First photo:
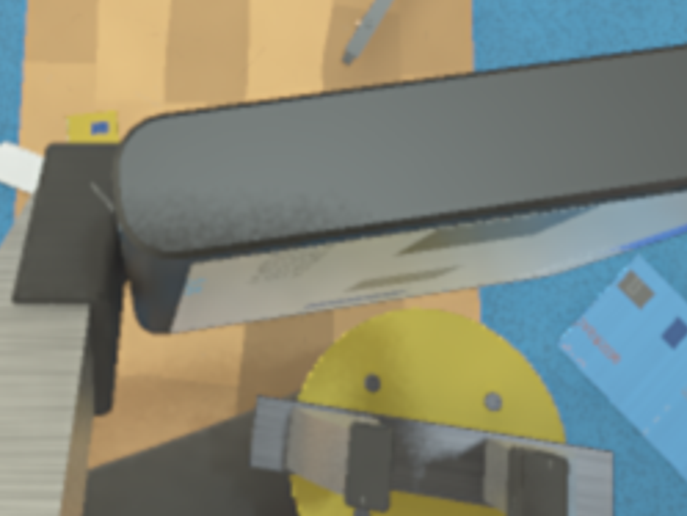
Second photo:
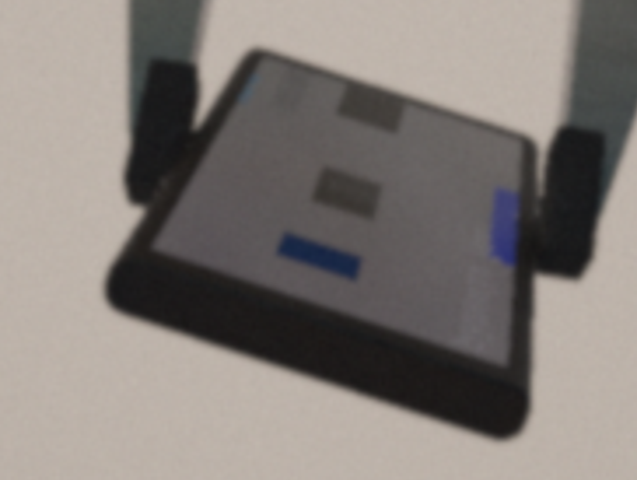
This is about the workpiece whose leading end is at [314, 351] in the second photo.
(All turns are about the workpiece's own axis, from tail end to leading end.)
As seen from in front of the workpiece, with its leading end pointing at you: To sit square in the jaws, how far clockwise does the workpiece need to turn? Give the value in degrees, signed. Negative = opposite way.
-8
